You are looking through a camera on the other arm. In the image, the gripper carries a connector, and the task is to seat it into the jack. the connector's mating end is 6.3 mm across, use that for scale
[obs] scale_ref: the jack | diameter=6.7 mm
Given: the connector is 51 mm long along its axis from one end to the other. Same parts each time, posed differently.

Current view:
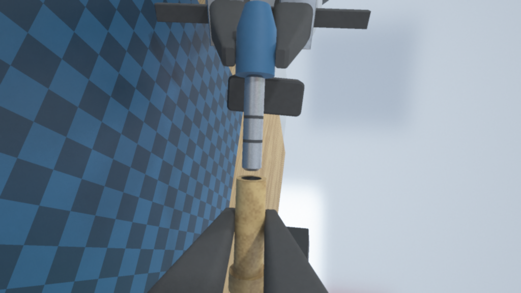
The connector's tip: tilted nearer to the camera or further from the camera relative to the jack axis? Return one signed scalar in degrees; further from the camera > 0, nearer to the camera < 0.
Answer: 0
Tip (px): (251, 170)
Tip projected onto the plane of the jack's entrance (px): (251, 178)

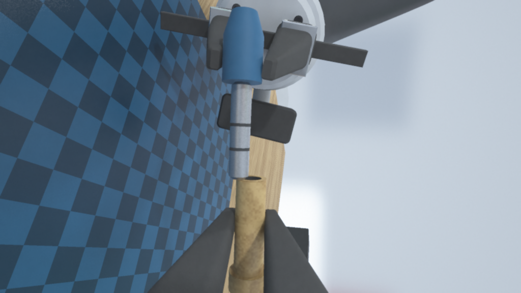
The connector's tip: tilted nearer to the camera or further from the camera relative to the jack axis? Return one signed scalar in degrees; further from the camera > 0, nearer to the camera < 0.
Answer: 0
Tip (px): (238, 178)
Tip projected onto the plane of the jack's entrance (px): (238, 178)

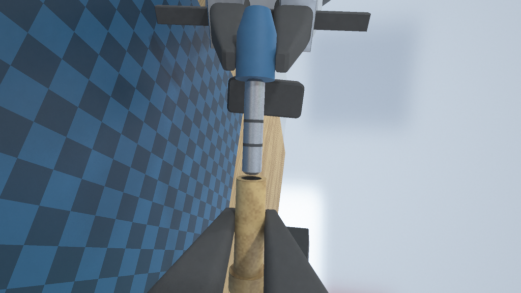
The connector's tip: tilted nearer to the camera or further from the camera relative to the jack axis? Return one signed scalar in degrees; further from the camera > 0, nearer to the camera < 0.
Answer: 0
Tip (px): (251, 173)
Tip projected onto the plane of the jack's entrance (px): (251, 178)

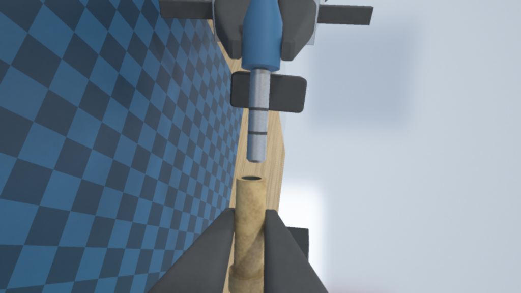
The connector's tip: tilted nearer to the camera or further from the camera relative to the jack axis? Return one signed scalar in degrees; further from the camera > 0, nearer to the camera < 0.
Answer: 0
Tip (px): (255, 161)
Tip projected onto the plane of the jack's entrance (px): (255, 177)

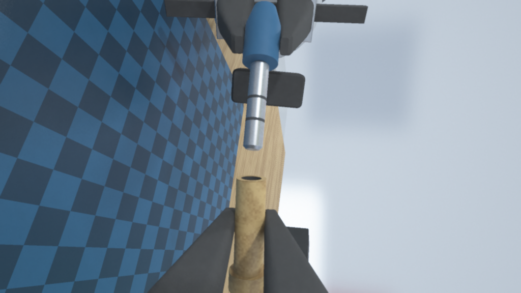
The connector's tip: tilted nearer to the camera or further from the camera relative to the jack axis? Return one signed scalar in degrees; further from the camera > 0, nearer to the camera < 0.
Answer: -15
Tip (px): (252, 149)
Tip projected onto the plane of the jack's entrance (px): (251, 178)

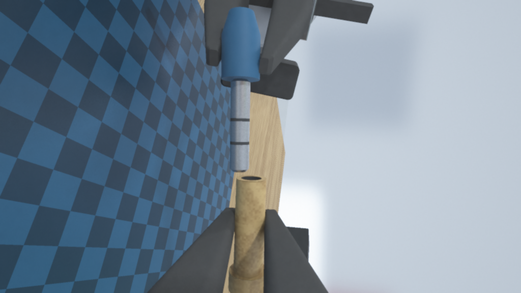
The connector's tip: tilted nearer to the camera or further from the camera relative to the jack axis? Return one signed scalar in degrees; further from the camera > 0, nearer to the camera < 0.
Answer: 0
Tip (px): (239, 171)
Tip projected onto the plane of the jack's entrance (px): (239, 176)

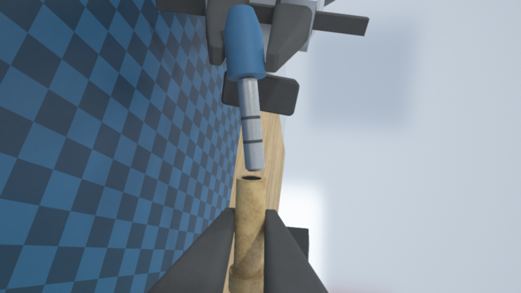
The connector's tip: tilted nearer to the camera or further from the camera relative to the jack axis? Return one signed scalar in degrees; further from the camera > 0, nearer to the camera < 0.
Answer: -3
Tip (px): (255, 170)
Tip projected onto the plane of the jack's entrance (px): (255, 178)

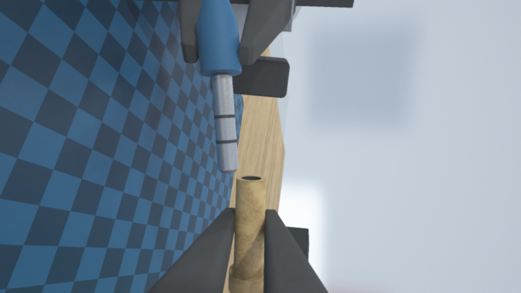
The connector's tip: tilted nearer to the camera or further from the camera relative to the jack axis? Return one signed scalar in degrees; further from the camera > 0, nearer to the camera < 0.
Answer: -1
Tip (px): (228, 171)
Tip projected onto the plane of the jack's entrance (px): (228, 179)
